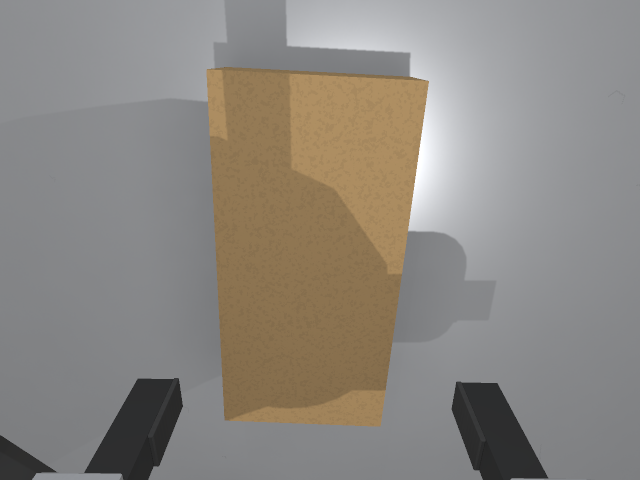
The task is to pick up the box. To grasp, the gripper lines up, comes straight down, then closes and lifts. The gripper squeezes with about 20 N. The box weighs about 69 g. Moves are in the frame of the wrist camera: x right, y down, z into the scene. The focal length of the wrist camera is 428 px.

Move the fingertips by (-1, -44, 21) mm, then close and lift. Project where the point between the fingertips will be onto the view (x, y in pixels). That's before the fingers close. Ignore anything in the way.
(315, 264)

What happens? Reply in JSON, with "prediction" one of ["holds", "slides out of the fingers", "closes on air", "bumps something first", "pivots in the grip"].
{"prediction": "holds"}

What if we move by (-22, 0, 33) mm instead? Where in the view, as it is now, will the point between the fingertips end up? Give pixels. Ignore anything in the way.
(267, 365)

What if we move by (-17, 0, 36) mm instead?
(279, 364)

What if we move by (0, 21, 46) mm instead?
(318, 403)
